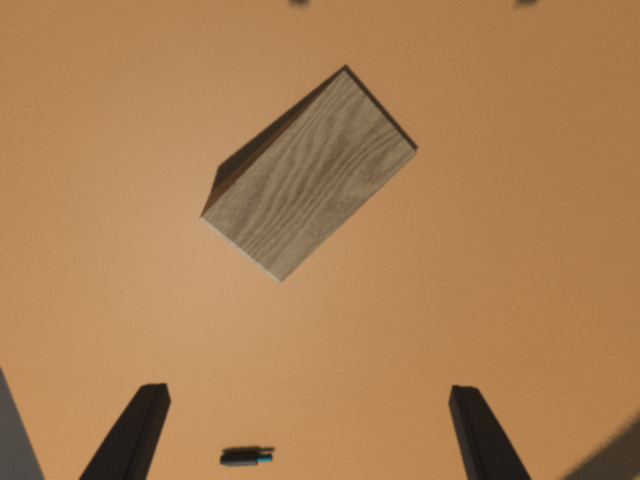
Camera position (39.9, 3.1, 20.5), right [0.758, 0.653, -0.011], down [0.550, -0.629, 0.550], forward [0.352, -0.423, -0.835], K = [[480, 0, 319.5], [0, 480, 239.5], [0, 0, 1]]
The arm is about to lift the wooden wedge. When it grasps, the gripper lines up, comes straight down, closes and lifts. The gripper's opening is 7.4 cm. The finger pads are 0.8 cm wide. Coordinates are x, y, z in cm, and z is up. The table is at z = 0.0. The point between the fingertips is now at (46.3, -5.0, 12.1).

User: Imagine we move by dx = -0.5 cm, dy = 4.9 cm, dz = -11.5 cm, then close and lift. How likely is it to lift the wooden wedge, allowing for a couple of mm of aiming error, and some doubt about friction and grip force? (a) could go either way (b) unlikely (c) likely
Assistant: b

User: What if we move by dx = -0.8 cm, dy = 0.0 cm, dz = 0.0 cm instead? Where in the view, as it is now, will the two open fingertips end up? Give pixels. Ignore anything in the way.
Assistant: (142, 377) and (428, 379)

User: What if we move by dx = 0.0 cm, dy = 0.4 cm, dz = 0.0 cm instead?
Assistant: (177, 383) and (461, 385)

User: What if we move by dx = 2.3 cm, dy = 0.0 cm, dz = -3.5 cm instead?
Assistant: (255, 337) and (471, 338)
